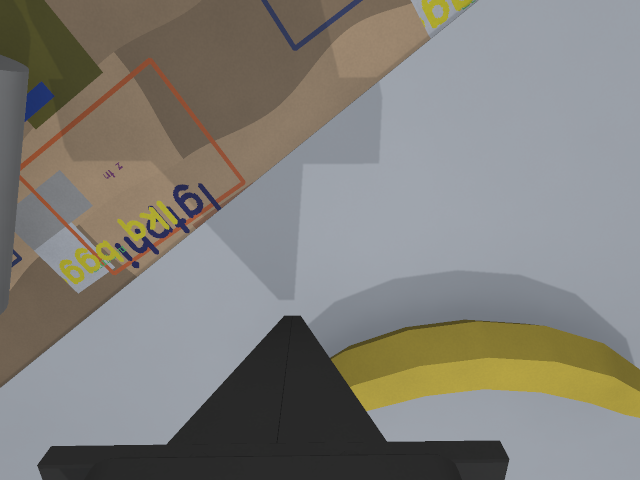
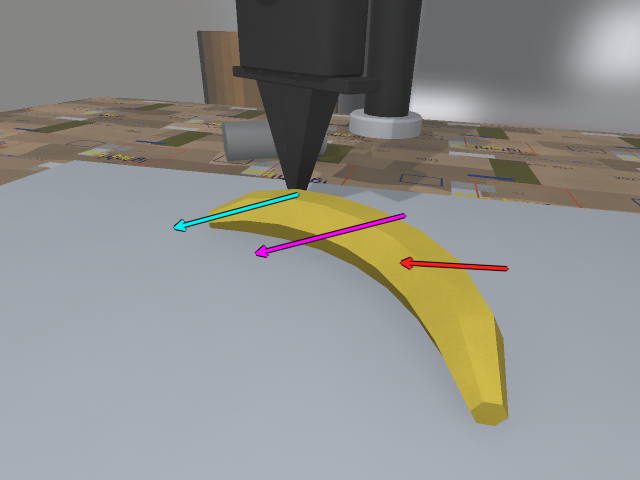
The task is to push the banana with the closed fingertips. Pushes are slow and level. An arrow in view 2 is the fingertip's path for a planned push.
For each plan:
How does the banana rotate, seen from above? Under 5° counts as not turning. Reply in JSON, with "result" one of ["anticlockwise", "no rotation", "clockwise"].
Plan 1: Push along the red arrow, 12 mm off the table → {"result": "clockwise"}
